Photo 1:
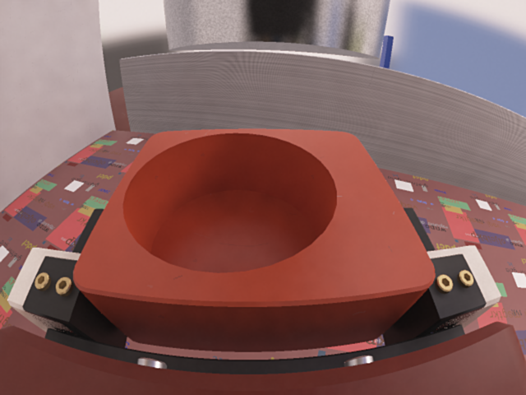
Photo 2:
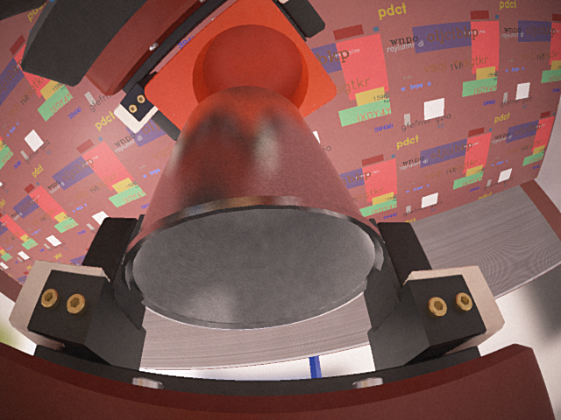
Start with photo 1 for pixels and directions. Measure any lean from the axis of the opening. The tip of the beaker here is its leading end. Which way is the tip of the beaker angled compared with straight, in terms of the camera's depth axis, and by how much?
Toward the camera, 9°
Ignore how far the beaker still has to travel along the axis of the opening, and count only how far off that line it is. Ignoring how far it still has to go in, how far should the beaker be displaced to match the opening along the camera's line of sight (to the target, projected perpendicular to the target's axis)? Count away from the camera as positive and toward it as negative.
-13.2 mm
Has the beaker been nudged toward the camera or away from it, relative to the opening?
Away from it
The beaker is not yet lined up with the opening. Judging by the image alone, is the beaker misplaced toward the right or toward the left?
Toward the right
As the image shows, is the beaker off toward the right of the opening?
Yes
